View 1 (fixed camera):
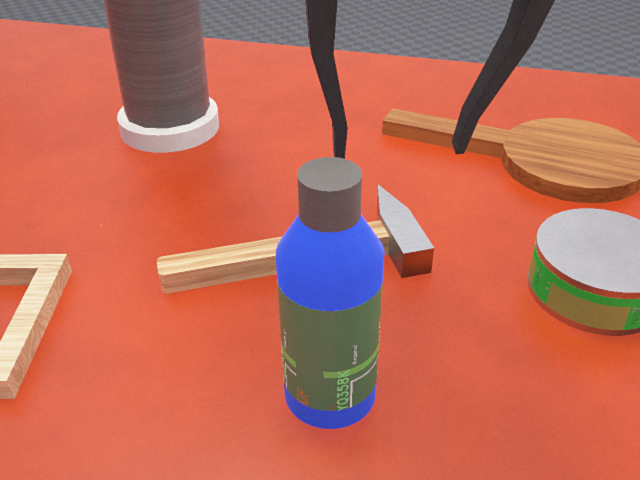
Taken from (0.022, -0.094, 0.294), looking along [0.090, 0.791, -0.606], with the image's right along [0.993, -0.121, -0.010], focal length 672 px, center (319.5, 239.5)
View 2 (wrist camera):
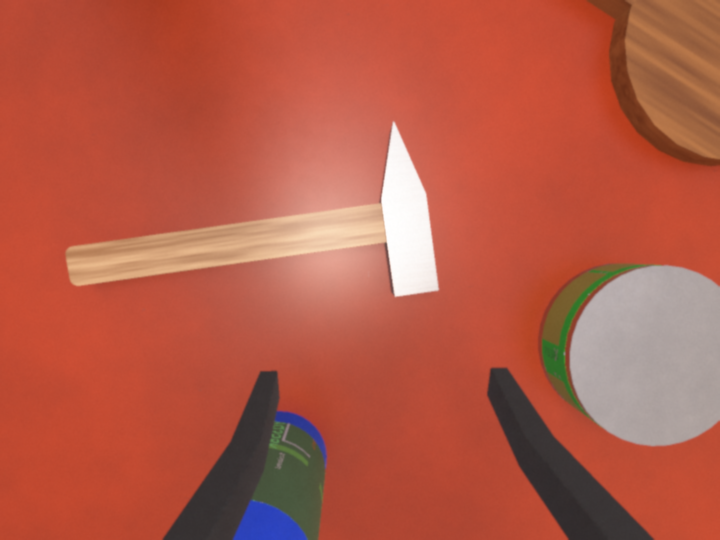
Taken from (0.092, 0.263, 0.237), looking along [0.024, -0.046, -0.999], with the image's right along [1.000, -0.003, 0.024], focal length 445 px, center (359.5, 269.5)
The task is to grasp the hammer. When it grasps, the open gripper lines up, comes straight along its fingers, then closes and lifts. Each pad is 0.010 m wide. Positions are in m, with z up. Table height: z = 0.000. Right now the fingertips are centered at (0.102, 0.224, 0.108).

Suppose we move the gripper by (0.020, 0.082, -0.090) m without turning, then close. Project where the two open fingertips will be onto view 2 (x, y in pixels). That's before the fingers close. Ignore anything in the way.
(347, 161) and (473, 161)

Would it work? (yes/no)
yes

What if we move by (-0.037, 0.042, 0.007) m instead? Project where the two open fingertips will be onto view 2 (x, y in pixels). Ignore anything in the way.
(135, 239) and (363, 238)

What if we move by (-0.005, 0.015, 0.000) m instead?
(262, 333) and (472, 330)

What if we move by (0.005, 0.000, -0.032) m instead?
(307, 358) and (475, 355)

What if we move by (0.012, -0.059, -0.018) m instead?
(324, 539) and (504, 535)

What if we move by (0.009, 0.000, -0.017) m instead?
(315, 368) and (500, 366)

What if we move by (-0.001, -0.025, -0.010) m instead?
(281, 451) and (474, 447)

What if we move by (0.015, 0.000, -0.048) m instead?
(334, 347) and (486, 346)
